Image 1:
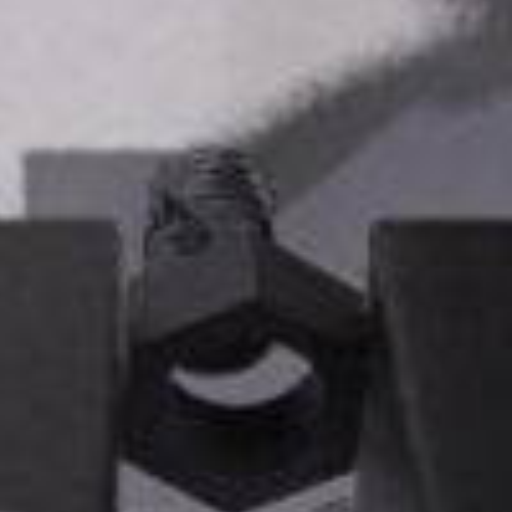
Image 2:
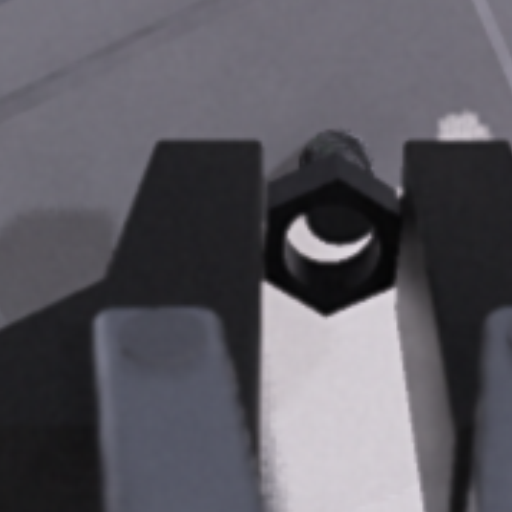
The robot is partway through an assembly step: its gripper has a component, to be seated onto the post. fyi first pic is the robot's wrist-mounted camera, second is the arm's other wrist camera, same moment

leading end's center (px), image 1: (238, 337)
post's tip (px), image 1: (214, 324)
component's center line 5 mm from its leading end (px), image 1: (243, 409)
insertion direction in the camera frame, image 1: [-0.01, -0.60, 0.80]
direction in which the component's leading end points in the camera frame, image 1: [-0.01, -0.60, 0.80]
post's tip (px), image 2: (341, 212)
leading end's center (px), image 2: (329, 219)
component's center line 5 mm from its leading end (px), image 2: (331, 248)
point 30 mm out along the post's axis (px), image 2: (367, 433)
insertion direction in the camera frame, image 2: [-0.01, -0.43, 0.90]
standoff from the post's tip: 0.11 cm
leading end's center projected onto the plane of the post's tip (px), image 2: (328, 213)
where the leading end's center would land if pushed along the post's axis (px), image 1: (238, 323)
